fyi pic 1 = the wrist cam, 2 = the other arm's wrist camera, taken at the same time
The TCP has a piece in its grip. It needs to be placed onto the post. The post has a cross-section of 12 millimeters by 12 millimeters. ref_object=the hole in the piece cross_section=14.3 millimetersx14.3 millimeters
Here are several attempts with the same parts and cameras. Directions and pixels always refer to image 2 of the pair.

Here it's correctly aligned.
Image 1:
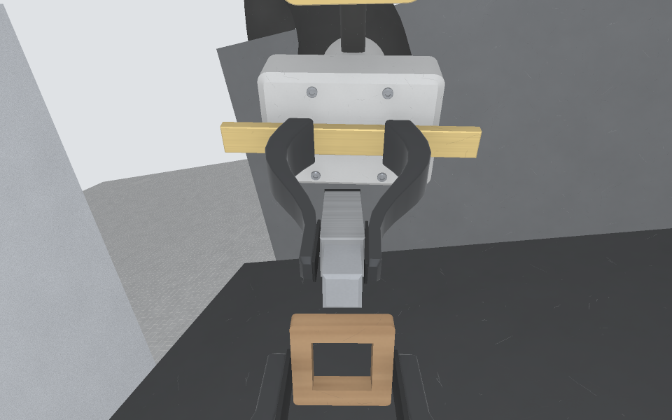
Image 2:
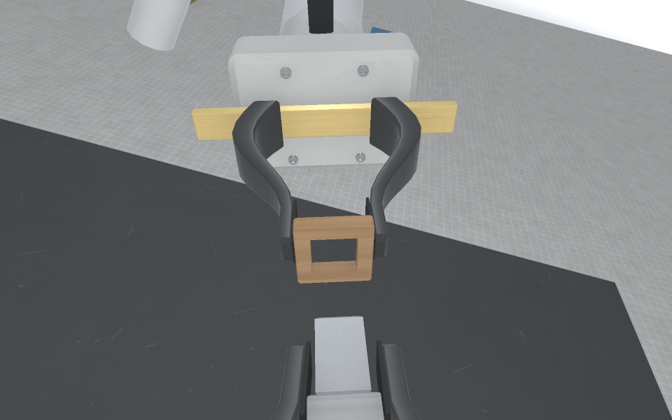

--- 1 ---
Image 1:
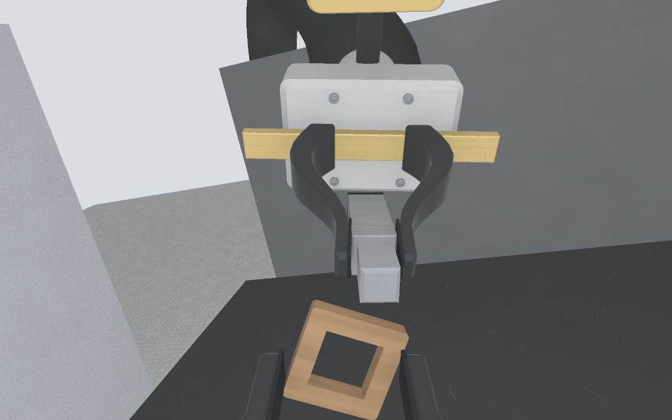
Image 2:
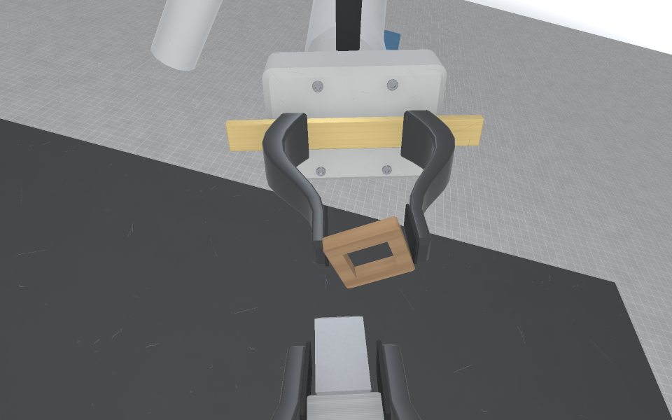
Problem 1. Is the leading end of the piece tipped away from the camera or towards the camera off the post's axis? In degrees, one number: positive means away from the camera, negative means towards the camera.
+8
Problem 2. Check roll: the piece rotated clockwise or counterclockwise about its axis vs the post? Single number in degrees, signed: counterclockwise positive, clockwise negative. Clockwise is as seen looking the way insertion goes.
-19
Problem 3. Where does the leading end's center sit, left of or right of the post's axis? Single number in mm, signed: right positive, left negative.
+11.2
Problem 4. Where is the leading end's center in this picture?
(371, 261)
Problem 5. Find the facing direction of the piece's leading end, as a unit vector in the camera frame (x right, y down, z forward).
[0.10, 0.73, -0.68]

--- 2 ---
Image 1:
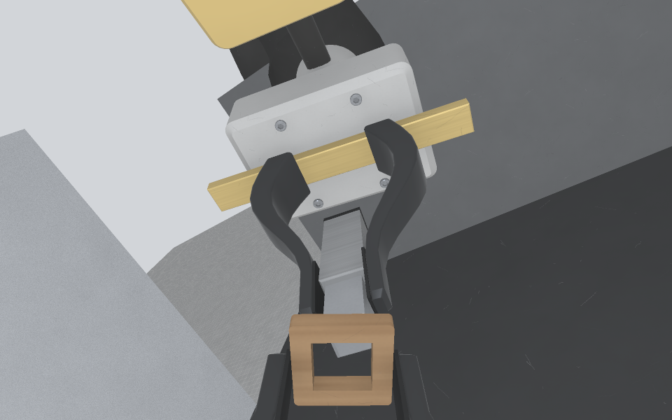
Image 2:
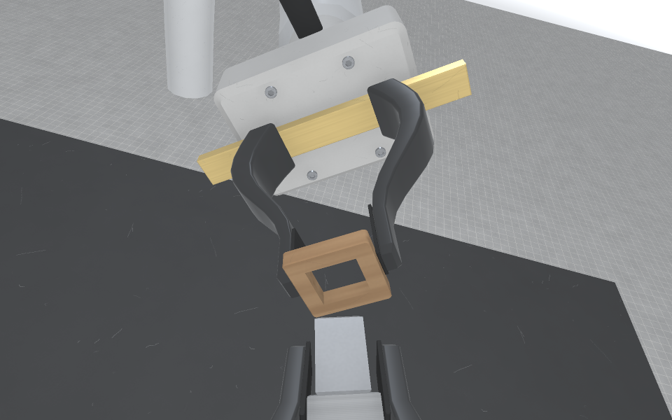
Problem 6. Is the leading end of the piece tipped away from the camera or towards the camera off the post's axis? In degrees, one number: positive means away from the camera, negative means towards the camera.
0
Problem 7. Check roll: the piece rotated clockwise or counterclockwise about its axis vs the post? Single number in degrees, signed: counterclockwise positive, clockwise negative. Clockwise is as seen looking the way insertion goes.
-19
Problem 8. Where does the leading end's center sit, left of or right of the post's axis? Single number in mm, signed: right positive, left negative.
+0.9
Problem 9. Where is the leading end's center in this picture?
(339, 282)
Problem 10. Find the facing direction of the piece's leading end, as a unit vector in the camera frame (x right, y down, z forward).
[0.05, 0.63, -0.78]

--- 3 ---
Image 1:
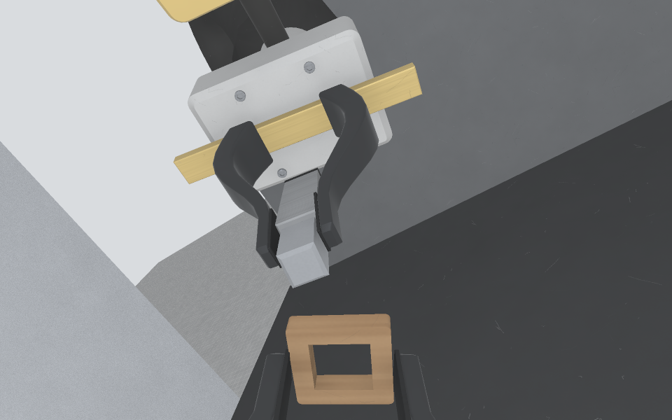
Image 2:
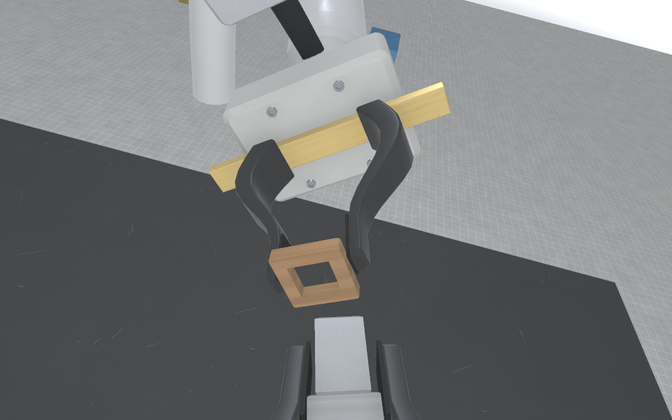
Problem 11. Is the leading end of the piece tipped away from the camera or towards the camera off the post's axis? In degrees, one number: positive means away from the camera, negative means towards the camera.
-1
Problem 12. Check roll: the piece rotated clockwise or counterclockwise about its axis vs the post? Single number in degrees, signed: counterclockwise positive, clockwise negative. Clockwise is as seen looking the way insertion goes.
-17
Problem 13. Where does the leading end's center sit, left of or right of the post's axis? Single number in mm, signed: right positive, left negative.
-6.5
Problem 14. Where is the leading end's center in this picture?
(314, 280)
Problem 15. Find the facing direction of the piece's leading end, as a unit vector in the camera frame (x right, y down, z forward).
[-0.08, 0.61, -0.79]
